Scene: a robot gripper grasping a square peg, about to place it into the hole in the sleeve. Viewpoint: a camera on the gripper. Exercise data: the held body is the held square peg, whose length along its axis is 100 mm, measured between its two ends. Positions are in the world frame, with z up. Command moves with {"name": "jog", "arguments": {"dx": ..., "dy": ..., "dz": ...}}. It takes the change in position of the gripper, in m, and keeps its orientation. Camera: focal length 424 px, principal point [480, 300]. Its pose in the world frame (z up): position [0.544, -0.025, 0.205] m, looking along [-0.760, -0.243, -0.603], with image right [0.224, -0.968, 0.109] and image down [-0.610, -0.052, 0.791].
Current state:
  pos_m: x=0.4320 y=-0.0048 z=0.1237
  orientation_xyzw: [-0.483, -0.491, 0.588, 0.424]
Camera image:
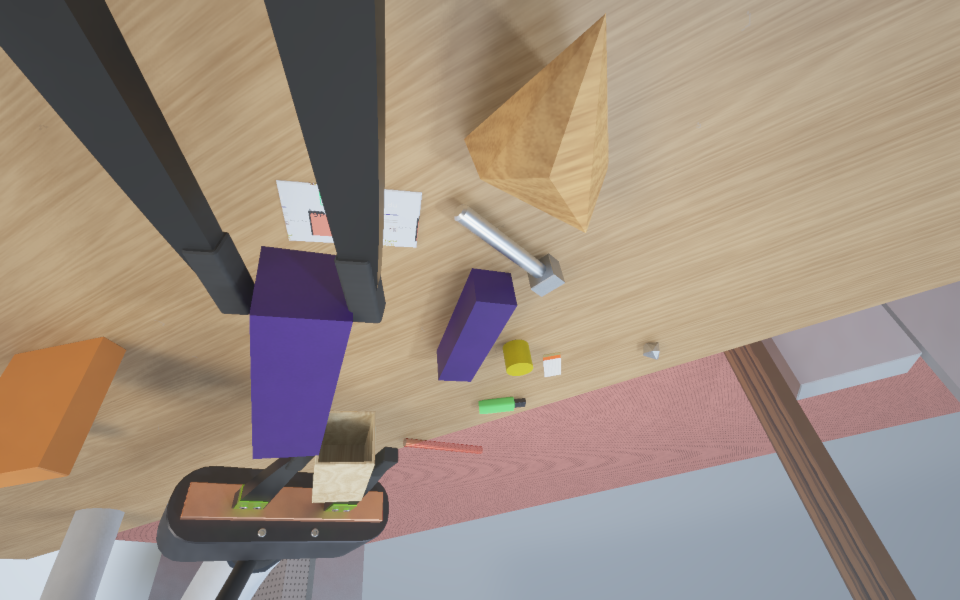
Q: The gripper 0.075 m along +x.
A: {"name": "jog", "arguments": {"dx": 0.0750, "dy": 0.0000, "dz": 0.0000}}
